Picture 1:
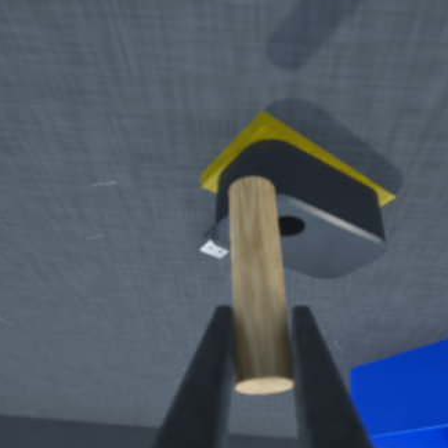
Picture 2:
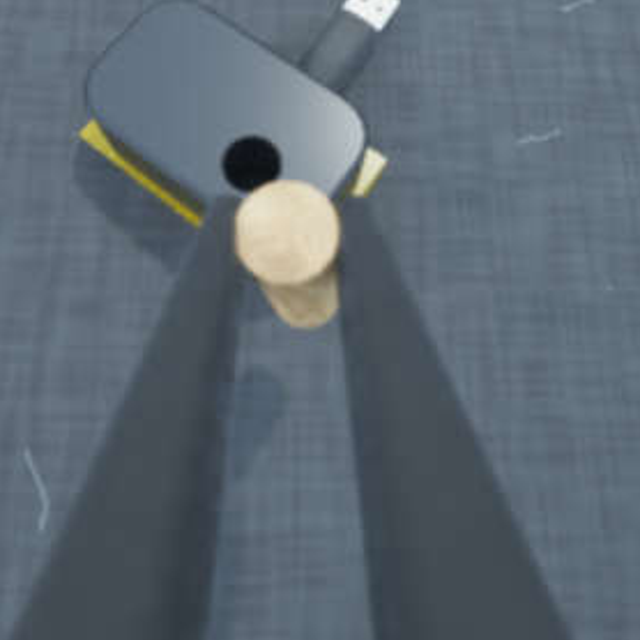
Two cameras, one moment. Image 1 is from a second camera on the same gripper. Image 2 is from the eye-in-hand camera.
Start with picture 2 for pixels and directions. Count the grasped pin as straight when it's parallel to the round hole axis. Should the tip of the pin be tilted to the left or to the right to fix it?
The tip should be tilted to the left.
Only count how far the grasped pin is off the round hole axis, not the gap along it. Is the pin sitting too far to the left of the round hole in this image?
No
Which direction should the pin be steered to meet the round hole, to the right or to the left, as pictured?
It should be steered to the left.
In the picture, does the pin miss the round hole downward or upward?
It misses downward in the picture.
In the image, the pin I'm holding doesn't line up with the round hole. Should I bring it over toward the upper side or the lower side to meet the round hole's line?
upper
